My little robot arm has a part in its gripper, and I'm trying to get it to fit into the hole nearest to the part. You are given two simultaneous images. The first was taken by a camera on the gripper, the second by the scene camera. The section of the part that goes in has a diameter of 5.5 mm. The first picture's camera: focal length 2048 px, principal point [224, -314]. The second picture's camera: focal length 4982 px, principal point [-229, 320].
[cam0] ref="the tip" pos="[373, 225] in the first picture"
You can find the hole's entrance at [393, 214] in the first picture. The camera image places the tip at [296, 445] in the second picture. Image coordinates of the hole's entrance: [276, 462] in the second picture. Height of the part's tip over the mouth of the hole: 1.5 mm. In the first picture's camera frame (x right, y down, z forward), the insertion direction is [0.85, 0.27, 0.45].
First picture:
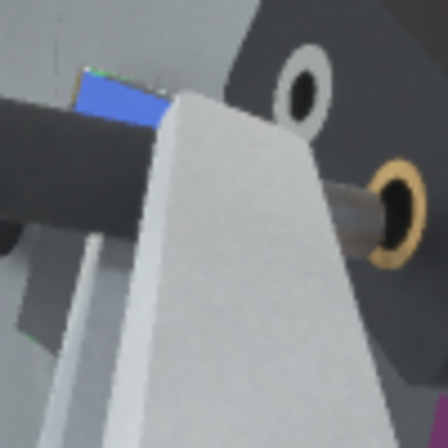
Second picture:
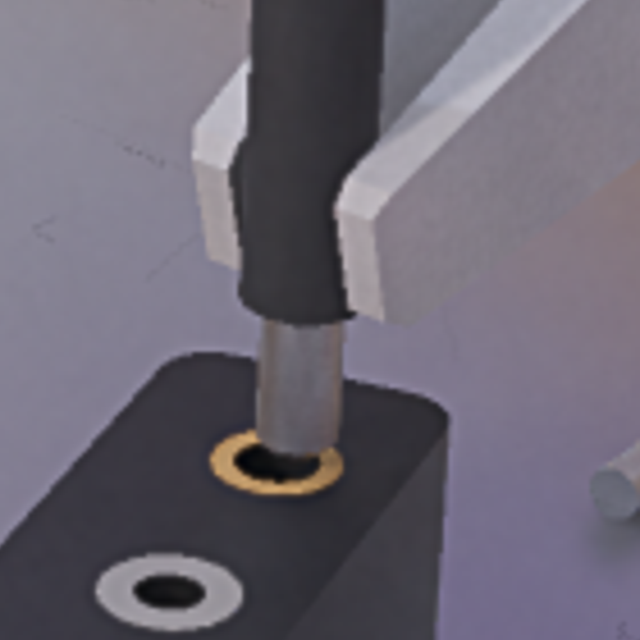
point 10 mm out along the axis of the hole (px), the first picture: [289, 194]
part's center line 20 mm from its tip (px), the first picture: [157, 186]
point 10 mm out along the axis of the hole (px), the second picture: [283, 328]
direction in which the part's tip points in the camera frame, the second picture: [0.00, 0.89, 0.45]
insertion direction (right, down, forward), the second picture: [0.01, 0.89, 0.46]
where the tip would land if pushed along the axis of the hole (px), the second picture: [295, 465]
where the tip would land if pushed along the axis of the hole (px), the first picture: [388, 228]

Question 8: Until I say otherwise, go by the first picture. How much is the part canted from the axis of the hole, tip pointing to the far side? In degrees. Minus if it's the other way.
0

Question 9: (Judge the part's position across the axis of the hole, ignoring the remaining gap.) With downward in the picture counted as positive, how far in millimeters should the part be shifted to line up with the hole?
-1.2 mm
